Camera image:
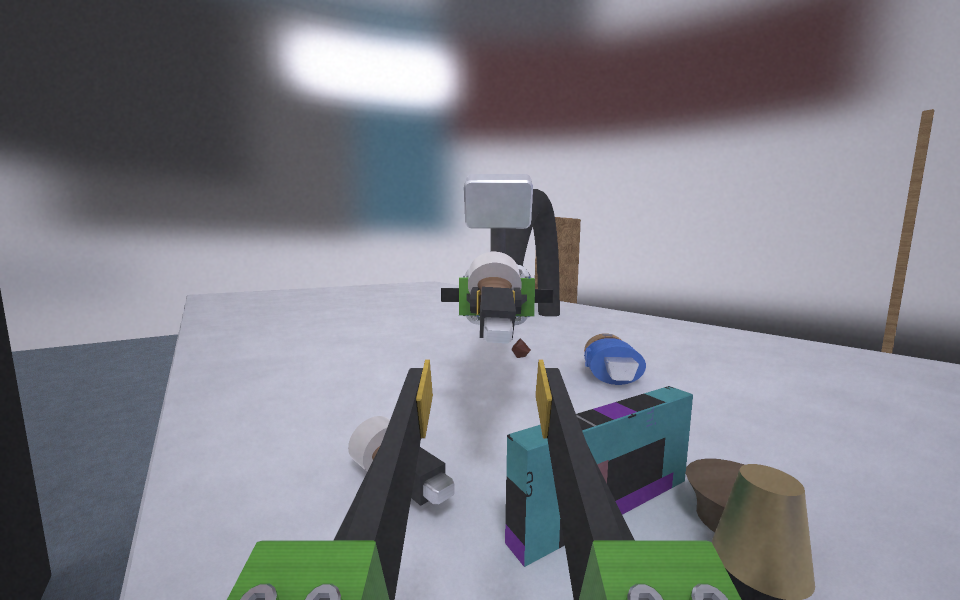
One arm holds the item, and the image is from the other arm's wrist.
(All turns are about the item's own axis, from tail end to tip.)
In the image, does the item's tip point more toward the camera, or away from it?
toward
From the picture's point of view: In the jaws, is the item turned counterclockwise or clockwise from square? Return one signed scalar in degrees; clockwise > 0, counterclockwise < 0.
5
